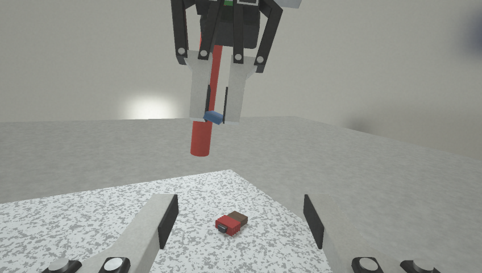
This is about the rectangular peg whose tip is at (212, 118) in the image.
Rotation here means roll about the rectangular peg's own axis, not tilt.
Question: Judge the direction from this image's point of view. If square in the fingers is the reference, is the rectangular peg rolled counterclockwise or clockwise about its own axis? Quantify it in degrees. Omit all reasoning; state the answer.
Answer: 18° clockwise

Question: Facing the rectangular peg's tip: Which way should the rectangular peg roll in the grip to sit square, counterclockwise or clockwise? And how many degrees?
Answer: 18° counterclockwise

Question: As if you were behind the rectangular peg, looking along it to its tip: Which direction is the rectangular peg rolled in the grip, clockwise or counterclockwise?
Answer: counterclockwise
